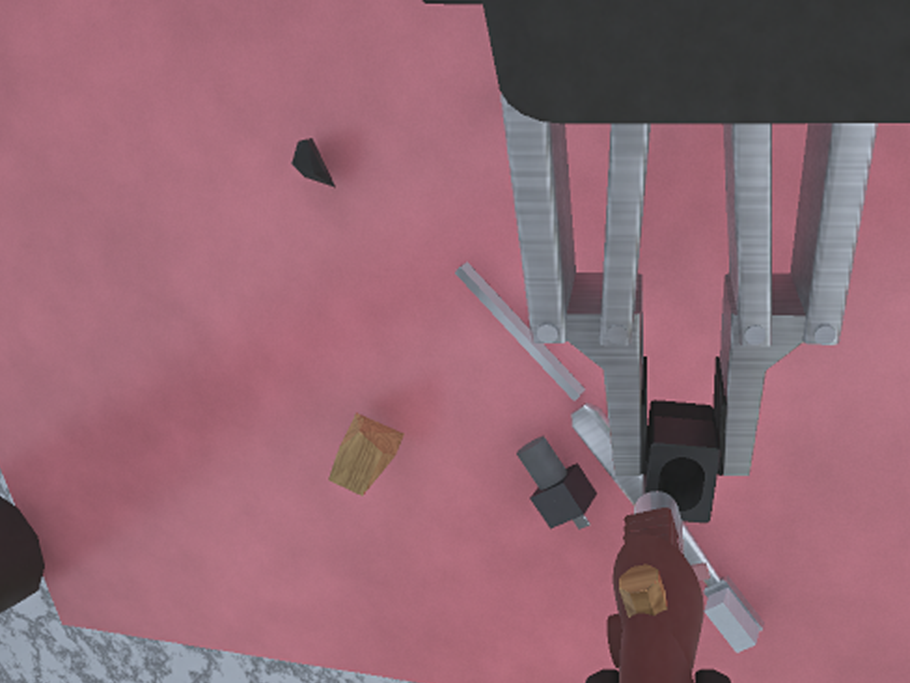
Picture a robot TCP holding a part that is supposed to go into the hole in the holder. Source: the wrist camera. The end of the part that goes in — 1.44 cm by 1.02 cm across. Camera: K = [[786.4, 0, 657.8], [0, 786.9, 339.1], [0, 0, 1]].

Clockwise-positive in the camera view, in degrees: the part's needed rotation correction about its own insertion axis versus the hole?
20.2°

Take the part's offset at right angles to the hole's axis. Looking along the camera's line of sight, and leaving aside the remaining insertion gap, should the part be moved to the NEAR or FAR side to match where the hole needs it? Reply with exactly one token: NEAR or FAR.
NEAR

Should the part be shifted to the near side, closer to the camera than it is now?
Yes

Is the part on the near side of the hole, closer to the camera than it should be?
No

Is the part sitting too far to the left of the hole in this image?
Yes

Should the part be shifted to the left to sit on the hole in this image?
No
